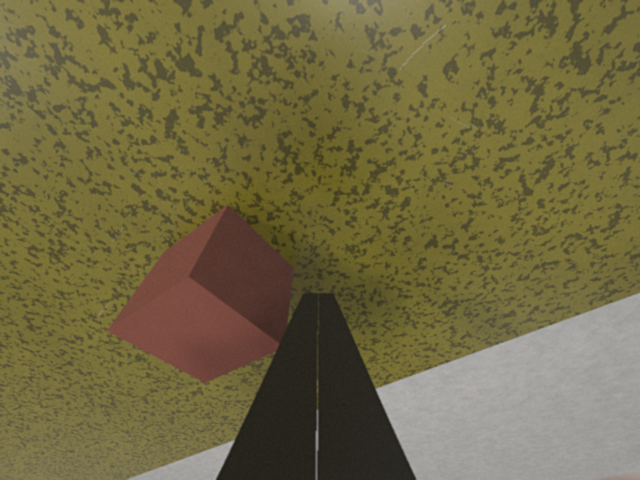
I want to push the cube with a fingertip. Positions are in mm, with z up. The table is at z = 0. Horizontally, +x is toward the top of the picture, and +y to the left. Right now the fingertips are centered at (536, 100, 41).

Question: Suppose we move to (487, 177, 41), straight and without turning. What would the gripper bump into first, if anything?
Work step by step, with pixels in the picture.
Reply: Path of the gripper's tip: (318, 297) to (158, 366)
Height above the table: 41 mm to 41 mm
After 15 mm, a finger hits the cube at (265, 334).
Answer: The cube
